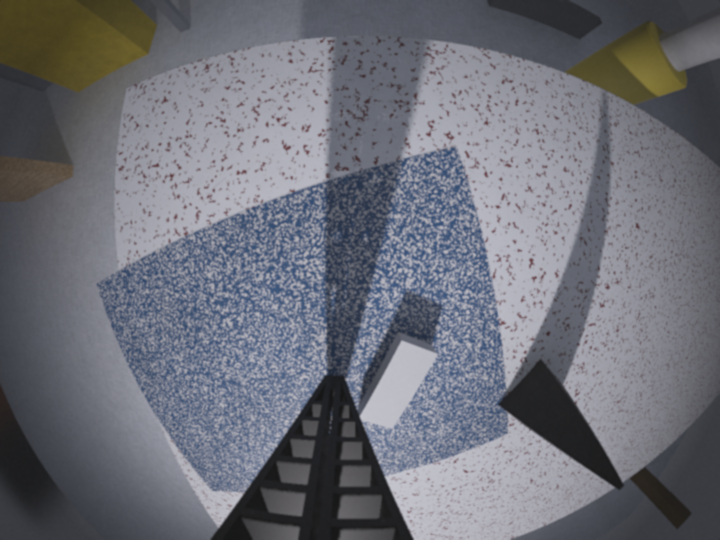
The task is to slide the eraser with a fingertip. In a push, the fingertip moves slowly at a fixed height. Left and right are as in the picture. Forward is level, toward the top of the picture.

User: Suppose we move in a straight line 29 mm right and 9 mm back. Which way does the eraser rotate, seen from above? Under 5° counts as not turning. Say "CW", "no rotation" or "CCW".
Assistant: CCW

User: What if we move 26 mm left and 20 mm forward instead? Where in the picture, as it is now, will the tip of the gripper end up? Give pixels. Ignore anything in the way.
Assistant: (287, 354)
